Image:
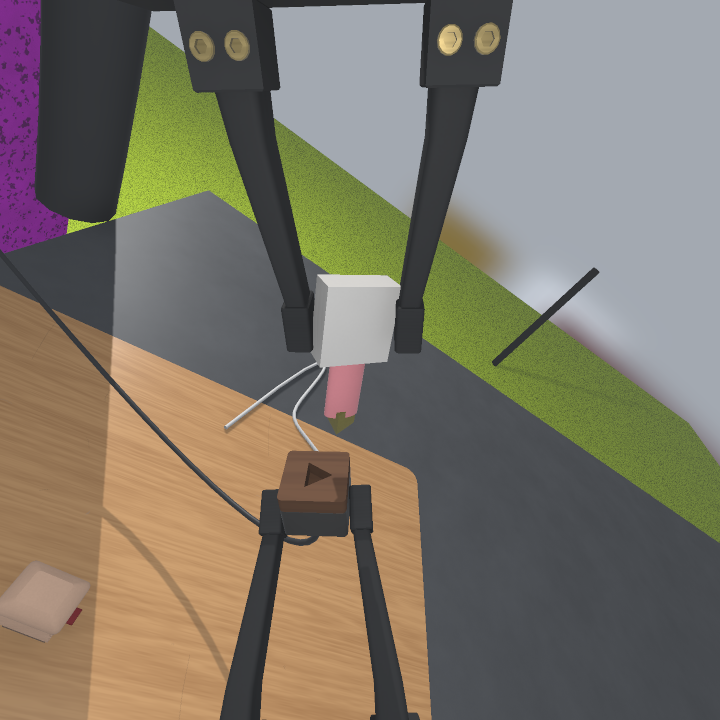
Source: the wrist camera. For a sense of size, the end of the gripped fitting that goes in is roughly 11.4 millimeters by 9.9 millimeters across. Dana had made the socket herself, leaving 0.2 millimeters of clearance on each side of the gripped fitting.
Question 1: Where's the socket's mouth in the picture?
(315, 474)
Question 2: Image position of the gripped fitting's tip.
(338, 425)
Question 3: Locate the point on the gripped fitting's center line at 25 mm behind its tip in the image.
(346, 372)
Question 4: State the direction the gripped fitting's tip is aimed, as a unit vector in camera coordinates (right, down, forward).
[-0.14, 0.87, 0.48]
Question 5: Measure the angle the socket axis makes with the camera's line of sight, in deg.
39
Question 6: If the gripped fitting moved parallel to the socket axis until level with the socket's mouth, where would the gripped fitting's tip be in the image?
(340, 450)
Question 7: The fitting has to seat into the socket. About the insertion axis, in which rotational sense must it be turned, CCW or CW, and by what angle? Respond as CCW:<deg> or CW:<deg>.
CW:25
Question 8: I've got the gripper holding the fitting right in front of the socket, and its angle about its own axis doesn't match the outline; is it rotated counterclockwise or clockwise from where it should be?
It's rotated 25° counterclockwise from where it should be.
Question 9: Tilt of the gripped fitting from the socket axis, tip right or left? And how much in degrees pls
10 degrees left
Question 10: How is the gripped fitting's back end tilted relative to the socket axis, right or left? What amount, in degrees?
10 degrees right
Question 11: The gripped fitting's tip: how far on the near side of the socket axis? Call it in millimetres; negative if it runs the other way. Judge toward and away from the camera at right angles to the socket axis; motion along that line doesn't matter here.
-11
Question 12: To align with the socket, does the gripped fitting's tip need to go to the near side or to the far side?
Near side
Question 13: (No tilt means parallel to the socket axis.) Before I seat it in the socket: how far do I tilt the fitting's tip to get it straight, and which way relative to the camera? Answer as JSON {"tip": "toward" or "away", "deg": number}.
{"tip": "away", "deg": 5}
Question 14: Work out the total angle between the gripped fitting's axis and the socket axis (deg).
11
